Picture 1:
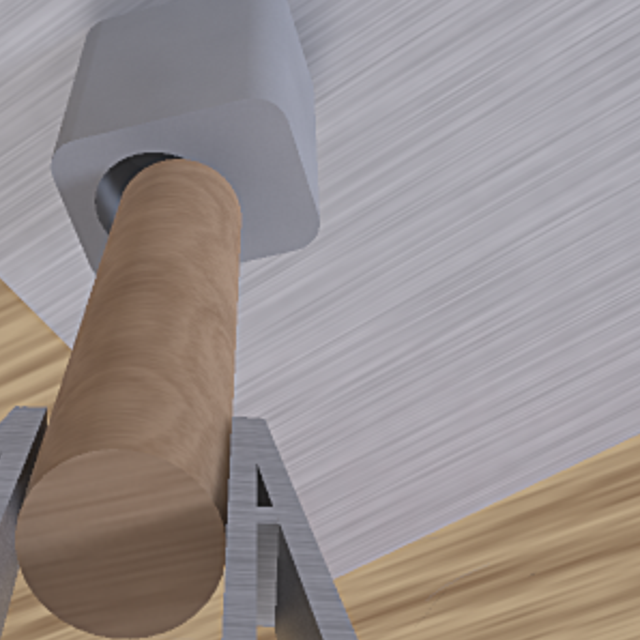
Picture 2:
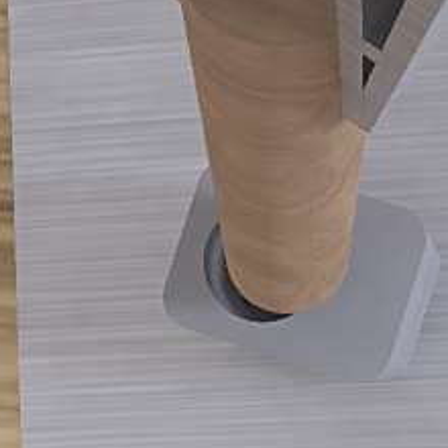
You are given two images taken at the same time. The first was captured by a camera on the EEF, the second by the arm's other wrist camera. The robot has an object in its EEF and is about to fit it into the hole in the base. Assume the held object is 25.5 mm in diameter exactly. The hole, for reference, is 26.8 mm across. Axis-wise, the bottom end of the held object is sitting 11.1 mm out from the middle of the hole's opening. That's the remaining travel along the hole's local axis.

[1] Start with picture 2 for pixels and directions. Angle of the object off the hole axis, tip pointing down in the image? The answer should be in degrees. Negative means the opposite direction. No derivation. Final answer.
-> 12

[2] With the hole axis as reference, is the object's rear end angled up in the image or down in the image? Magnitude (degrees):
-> up, 12 degrees

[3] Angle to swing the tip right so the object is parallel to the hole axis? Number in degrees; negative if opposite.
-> 9

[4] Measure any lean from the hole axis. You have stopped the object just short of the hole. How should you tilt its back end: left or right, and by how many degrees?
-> Left, 9°

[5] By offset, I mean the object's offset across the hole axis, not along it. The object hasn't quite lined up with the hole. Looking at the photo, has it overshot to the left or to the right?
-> It has overshot to the right.

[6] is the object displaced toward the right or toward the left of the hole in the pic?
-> toward the right
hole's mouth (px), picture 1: [156, 205]
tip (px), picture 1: [179, 218]
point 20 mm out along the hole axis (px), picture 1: [148, 260]
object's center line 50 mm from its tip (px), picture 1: [162, 315]
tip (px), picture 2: [287, 254]
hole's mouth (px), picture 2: [263, 261]
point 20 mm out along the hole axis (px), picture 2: [245, 252]
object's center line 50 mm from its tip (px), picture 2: [285, 165]
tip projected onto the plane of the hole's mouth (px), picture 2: [296, 259]
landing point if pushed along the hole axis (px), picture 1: [183, 188]
